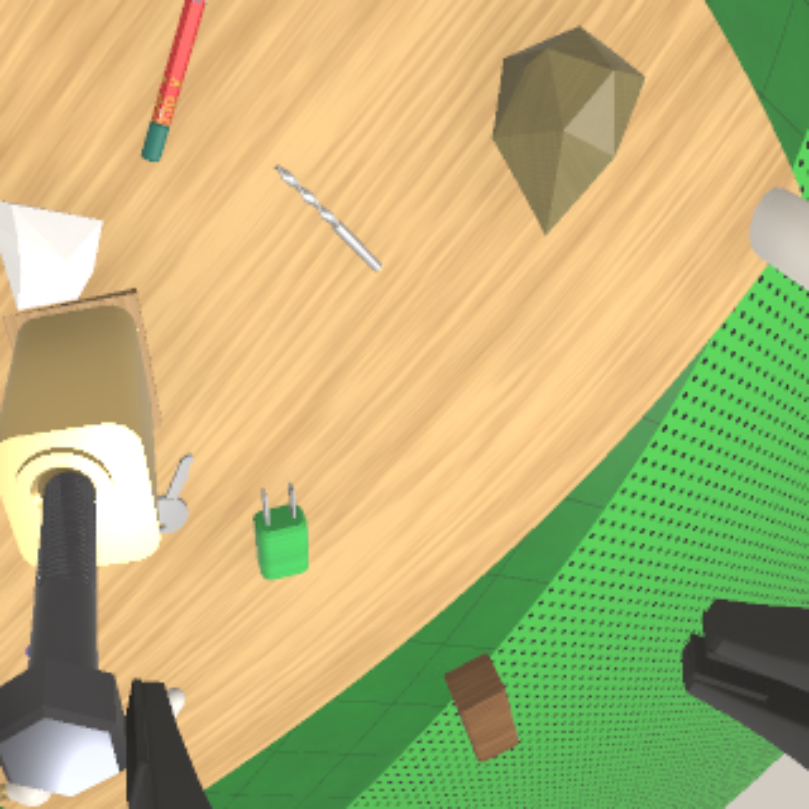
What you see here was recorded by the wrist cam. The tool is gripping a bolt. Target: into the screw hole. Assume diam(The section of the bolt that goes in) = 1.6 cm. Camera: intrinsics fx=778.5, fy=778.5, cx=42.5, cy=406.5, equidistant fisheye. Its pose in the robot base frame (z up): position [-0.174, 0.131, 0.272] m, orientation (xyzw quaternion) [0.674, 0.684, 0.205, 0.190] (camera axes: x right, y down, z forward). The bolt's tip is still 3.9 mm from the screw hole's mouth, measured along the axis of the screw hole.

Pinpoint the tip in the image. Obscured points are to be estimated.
(69, 493)
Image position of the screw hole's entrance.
(63, 492)
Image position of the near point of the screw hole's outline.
(65, 471)
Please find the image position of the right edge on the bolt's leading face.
(93, 494)
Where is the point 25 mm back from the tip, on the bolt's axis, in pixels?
(67, 539)
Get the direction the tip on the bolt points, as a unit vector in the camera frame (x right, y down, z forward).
[0.05, -0.41, 0.91]
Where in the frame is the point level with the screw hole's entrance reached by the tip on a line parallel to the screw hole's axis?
(70, 484)
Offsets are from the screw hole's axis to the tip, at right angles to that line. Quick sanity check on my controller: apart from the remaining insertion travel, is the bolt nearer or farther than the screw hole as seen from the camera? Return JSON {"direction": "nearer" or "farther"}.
{"direction": "nearer"}
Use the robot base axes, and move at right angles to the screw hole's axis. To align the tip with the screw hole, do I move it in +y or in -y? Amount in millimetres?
2 mm -y
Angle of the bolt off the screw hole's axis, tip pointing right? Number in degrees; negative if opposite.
-1
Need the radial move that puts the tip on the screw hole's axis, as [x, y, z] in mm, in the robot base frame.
[3.2, -1.9, -0.3]
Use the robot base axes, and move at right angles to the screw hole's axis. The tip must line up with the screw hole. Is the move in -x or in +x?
+x
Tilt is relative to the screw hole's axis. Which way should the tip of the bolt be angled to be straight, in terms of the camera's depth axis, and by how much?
Toward the camera, 9°
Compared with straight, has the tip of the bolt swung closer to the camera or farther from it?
farther
